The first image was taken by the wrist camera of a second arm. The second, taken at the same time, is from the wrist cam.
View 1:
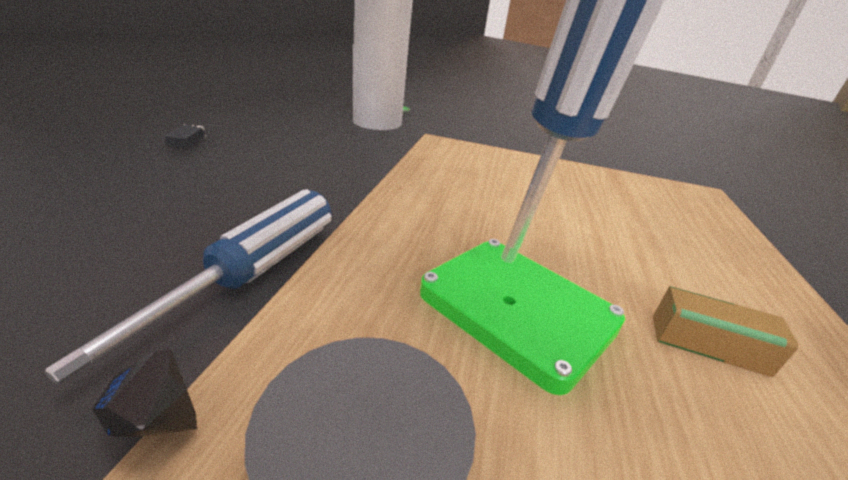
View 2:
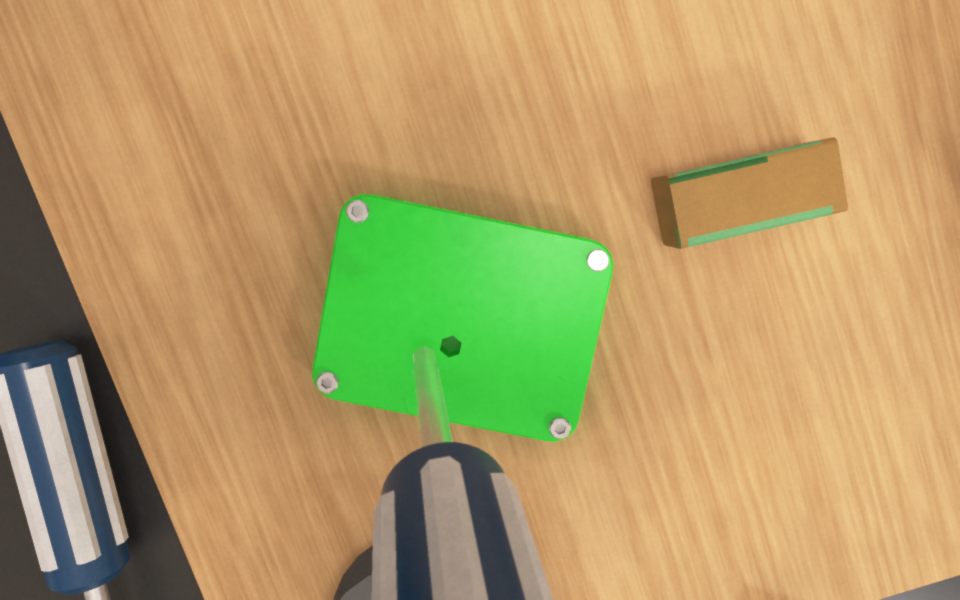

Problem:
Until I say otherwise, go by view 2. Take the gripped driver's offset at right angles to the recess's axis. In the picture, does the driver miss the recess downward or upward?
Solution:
It misses upward in the picture.
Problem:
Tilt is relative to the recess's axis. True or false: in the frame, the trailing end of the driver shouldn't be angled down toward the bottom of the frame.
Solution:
True
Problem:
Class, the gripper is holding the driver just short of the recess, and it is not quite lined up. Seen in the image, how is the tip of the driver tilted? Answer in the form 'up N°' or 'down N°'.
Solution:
up 9.0°
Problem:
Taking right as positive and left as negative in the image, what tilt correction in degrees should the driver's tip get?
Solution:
8.1°
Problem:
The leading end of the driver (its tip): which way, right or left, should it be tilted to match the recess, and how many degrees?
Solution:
Right, 8.1°
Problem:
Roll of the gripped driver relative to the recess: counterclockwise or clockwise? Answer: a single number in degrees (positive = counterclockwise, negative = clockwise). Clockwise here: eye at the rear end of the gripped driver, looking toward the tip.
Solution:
+11.2
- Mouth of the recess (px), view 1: (509, 300)
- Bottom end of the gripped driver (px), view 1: (507, 258)
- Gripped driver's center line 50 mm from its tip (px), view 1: (545, 166)
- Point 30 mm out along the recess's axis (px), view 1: (524, 247)
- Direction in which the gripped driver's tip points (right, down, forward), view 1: [-0.14, 0.71, 0.69]
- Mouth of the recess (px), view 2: (450, 346)
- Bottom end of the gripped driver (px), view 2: (423, 356)
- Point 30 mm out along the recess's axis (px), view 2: (444, 370)
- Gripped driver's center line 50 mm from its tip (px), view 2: (437, 447)
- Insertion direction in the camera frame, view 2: [0.00, -0.13, 0.99]
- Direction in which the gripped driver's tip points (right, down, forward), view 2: [-0.14, -0.28, 0.95]
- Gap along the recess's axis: 20.1 mm
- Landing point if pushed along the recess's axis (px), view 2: (429, 341)
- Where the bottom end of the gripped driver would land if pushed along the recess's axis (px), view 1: (498, 293)
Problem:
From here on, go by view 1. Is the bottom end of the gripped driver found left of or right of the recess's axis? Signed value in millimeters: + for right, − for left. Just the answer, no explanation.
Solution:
-5.7
